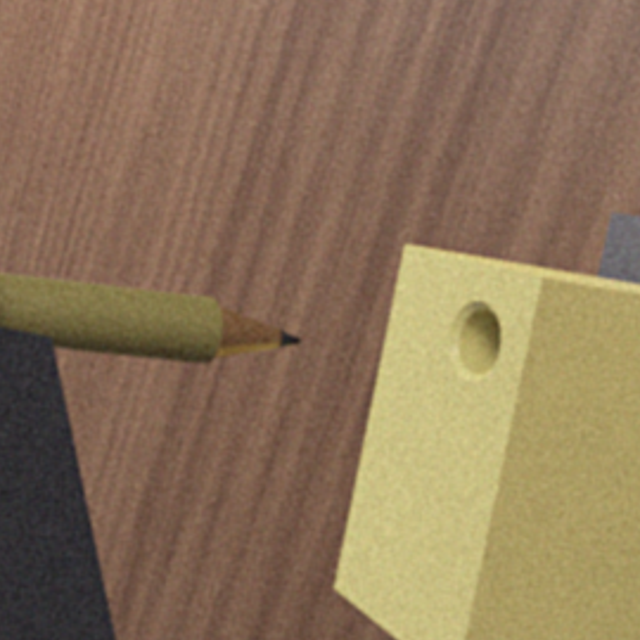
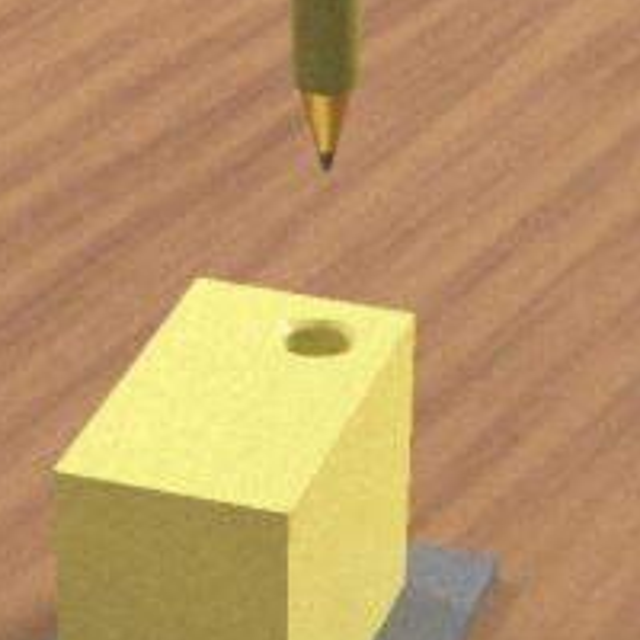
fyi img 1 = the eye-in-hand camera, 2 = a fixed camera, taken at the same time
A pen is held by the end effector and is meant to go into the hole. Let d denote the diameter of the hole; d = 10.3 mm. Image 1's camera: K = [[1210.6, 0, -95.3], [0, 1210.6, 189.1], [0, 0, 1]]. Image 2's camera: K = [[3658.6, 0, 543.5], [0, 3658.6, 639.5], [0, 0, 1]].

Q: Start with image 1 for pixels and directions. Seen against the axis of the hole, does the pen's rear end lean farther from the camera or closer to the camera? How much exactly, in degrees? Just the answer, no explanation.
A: farther, 1.2°

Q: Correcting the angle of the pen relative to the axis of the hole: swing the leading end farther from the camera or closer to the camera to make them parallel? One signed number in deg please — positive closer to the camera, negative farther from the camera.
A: -1.2

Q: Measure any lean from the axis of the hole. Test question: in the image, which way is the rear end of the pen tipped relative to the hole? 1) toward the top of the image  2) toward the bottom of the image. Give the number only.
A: 2

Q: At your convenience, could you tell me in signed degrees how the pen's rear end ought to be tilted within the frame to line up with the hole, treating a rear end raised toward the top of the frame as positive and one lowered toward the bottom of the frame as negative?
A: +2.3°

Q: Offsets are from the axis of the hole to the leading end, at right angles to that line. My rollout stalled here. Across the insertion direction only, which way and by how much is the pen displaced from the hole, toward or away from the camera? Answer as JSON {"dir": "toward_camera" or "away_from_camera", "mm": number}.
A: {"dir": "toward_camera", "mm": 2}

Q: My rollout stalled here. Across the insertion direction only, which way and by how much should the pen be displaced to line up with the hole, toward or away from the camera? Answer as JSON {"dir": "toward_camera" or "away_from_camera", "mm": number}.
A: {"dir": "away_from_camera", "mm": 2}

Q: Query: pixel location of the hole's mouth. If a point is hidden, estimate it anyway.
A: (474, 340)

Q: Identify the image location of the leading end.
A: (299, 340)

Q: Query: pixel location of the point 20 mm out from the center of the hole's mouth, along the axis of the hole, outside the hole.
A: (356, 322)

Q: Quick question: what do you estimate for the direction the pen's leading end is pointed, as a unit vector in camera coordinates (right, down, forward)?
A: [0.98, 0.12, 0.16]

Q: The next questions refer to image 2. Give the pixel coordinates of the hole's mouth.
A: (316, 337)

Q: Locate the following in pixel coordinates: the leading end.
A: (326, 170)

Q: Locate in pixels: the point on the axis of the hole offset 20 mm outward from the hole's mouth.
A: (319, 217)

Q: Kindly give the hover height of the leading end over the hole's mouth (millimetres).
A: 30 mm

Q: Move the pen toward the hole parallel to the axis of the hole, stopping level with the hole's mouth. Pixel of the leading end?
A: (322, 351)

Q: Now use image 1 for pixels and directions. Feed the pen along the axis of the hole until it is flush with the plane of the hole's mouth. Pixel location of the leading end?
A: (477, 368)

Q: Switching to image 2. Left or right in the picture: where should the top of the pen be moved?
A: Right
